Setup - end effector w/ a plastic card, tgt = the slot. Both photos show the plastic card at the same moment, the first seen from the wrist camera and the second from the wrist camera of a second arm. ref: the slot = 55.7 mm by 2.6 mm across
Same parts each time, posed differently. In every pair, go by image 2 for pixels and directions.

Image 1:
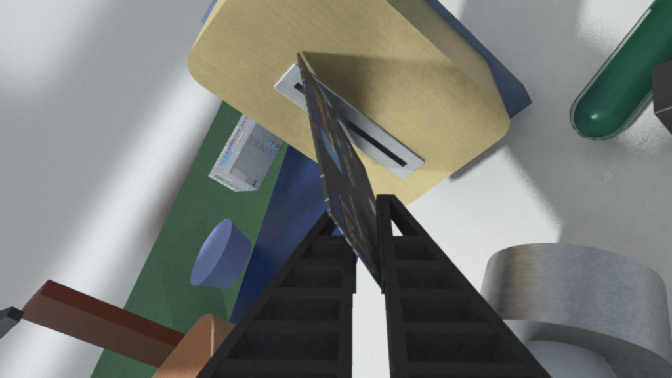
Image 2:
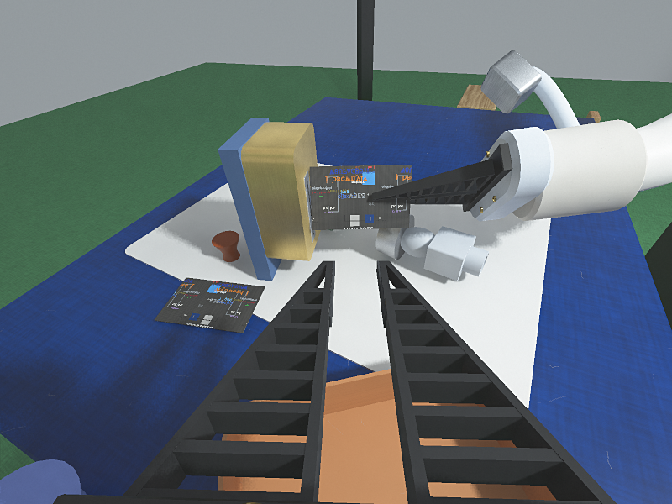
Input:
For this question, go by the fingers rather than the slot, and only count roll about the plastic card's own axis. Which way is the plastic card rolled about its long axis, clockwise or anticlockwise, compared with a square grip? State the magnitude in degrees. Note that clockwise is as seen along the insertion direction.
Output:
25° anticlockwise
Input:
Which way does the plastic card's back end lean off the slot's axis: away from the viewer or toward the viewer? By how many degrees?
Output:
11° away
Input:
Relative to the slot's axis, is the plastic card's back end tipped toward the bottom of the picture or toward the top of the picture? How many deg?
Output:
4° up
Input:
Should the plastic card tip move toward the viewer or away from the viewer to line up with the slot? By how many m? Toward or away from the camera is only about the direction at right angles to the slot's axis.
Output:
0.006 m away

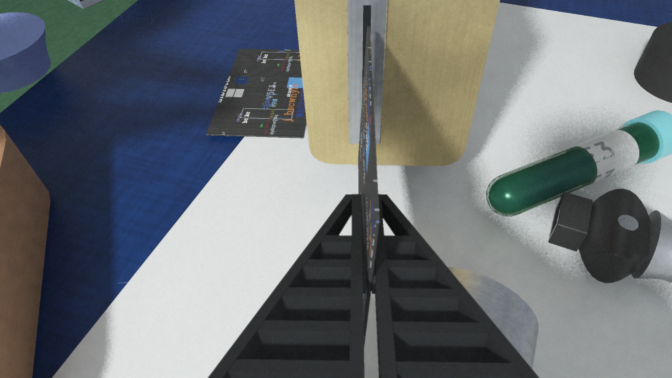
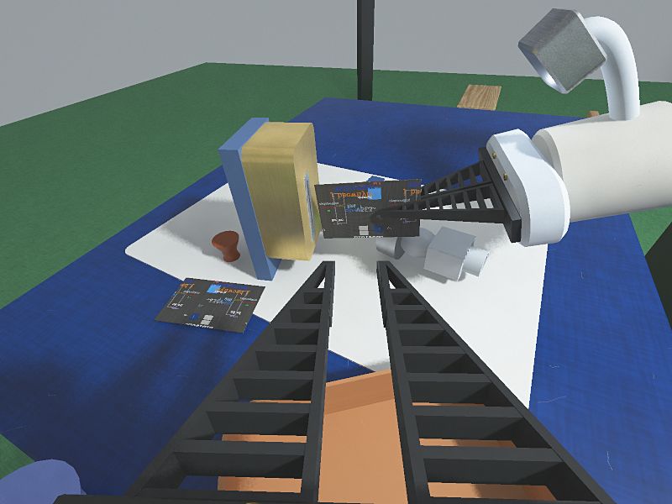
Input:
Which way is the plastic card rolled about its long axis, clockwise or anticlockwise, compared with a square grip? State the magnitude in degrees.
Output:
3° clockwise
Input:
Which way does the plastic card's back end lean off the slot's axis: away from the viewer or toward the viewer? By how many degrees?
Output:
1° toward
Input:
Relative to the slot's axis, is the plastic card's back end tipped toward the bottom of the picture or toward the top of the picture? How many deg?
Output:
5° up
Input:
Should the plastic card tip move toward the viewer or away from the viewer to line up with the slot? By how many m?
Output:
0.001 m toward

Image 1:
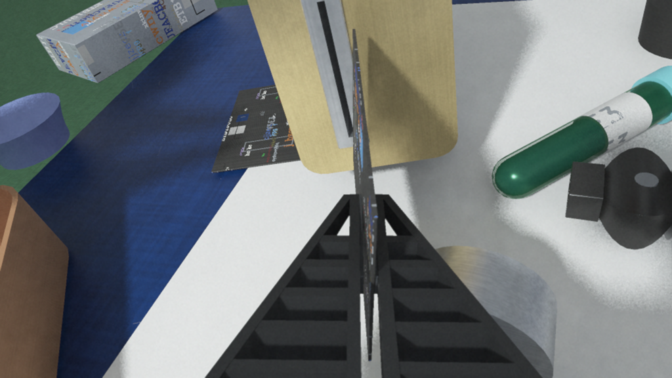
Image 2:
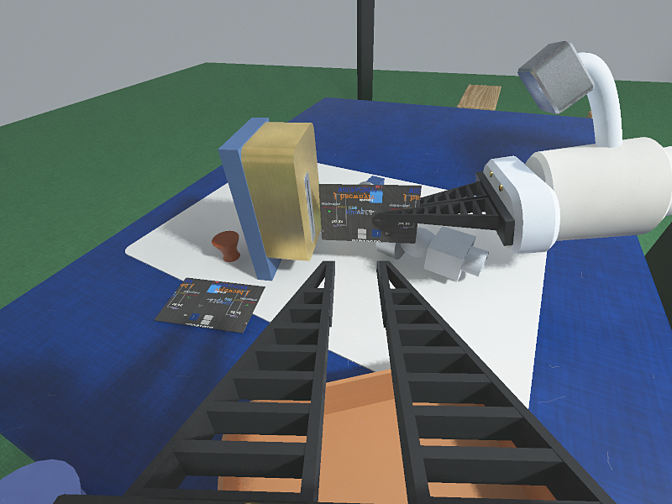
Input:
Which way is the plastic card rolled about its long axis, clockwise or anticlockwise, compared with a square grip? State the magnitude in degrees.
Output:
0°
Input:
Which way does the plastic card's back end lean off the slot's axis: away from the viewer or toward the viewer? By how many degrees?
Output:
1° away
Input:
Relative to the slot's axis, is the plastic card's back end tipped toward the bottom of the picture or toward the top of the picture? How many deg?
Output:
2° up
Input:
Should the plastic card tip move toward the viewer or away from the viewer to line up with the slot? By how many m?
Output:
0.008 m toward

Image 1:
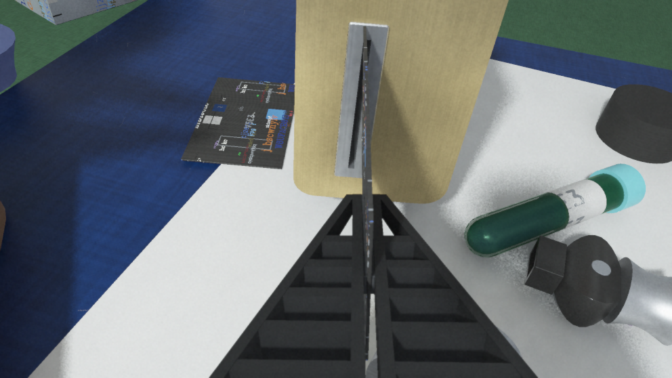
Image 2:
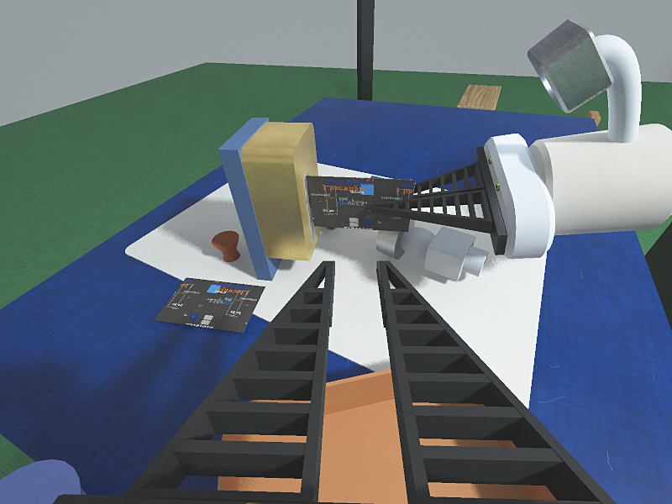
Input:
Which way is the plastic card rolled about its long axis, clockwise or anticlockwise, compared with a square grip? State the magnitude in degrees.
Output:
0°
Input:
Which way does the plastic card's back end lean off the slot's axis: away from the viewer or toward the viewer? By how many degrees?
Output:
0°
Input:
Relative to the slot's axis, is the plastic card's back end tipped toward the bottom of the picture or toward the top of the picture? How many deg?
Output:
0°
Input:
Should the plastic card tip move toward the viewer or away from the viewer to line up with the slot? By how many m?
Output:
0.002 m away
